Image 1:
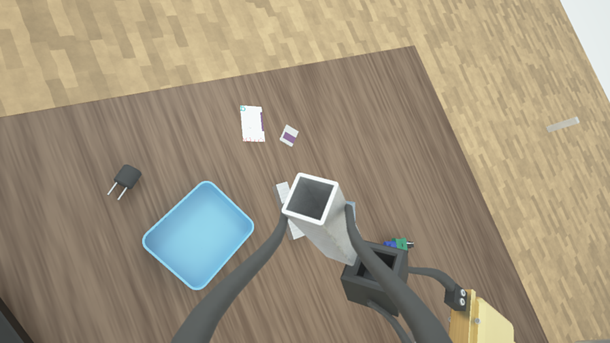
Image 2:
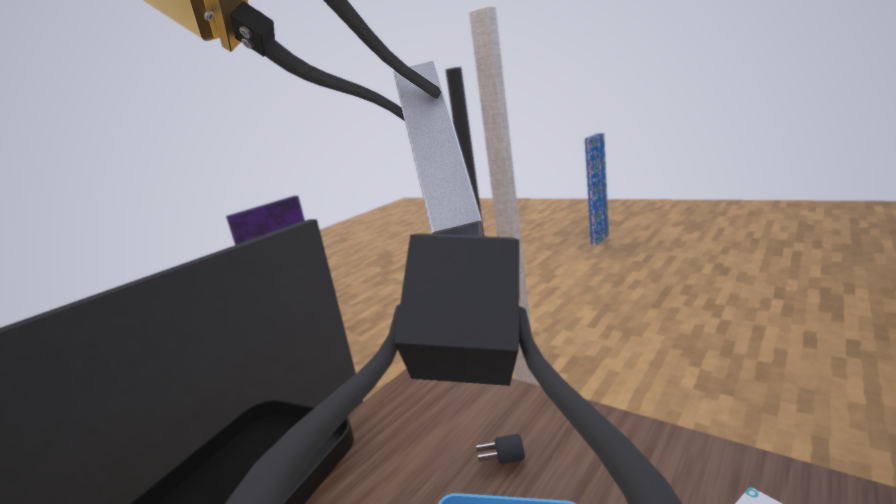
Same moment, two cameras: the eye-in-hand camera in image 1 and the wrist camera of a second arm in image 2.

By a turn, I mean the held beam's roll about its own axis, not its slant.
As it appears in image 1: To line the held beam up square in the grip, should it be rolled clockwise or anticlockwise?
Anticlockwise
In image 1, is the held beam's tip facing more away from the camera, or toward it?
Away
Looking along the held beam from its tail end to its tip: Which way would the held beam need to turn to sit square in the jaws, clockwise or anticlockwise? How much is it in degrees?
Anticlockwise, 20°
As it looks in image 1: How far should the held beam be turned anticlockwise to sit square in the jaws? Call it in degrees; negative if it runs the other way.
+20
